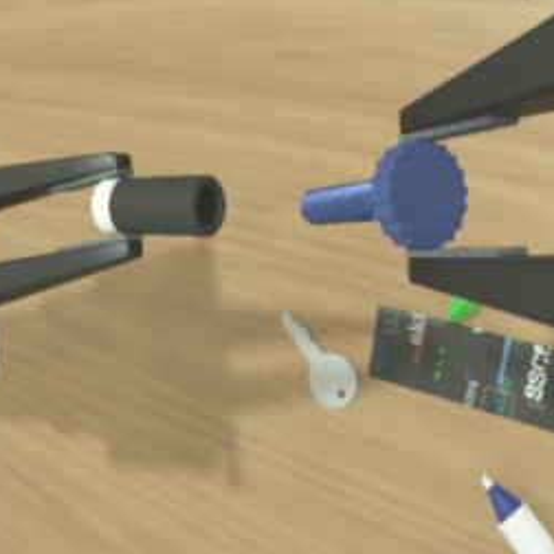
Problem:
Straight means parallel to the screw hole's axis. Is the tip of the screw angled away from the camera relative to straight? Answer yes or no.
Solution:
yes
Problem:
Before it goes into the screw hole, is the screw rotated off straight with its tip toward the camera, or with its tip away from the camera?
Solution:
It's rotated with its tip away from the camera.
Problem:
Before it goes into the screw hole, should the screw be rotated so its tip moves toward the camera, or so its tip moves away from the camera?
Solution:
It should be rotated so its tip moves toward the camera.
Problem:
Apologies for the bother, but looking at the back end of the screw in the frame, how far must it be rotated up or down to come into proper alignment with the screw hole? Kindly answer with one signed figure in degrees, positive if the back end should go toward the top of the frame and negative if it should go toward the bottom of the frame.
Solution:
-3.5°
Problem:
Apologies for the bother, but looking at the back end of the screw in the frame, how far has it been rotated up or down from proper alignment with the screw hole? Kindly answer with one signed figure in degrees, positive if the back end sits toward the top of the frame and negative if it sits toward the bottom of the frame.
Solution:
+3.5°
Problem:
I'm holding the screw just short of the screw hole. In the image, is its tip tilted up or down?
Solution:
Down
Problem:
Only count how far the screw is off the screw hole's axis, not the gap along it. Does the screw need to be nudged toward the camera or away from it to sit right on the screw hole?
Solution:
Toward it
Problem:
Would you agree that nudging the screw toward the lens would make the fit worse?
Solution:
No
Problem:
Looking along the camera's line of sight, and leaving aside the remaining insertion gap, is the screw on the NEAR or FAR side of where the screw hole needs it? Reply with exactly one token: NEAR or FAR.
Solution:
FAR
